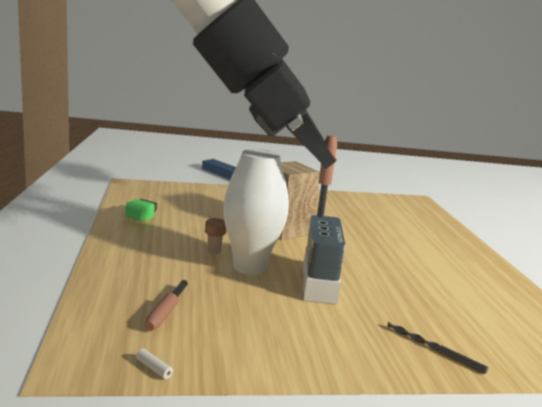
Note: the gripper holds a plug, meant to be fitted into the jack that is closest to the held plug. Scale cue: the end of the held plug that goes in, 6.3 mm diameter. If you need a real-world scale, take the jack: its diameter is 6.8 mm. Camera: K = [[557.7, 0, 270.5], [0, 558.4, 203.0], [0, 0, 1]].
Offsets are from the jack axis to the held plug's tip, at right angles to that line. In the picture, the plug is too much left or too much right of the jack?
Too much left
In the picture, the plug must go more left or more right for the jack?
More right
